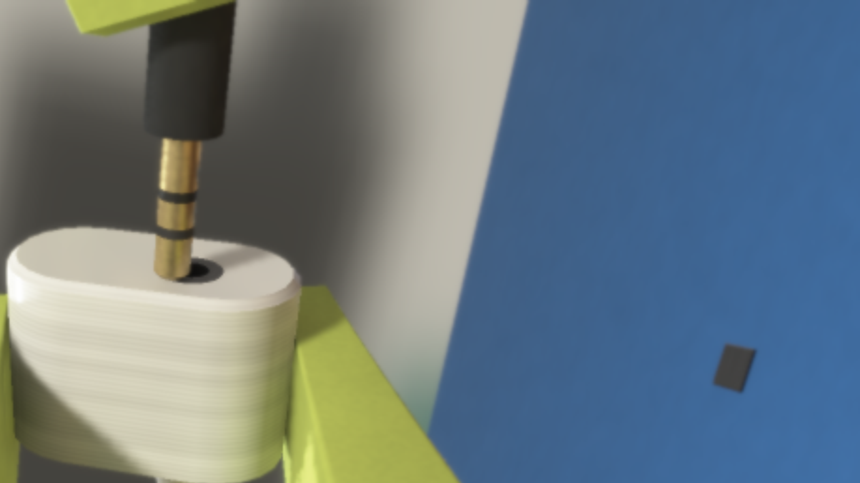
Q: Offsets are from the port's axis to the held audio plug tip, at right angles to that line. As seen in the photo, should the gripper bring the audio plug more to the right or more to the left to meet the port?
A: It should bring it more to the right.
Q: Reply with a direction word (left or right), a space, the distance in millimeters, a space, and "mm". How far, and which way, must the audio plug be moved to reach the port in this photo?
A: right 2 mm
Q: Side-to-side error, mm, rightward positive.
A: -2 mm
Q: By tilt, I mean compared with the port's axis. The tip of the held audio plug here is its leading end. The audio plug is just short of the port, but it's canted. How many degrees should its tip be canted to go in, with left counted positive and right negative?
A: -2°
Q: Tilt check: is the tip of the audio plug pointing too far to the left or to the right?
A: left
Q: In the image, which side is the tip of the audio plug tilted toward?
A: Left
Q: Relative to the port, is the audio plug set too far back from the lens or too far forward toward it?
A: Too far forward toward the lens, 2 mm.
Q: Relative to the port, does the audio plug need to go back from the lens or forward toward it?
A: Back from the lens, 2 mm.
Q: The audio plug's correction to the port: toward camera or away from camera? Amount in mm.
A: Away from camera, 2 mm.
